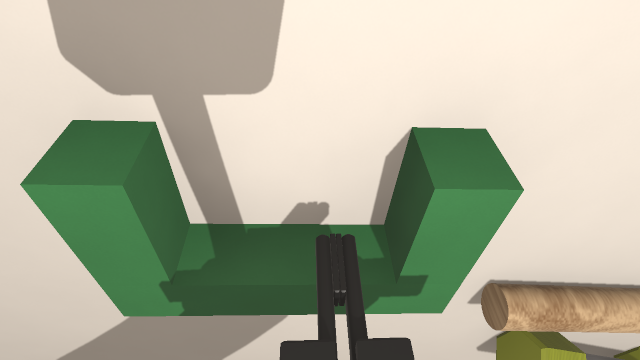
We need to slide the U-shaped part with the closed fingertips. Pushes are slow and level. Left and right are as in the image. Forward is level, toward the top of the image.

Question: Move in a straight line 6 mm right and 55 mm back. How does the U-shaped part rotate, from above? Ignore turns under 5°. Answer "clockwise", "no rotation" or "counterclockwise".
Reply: clockwise
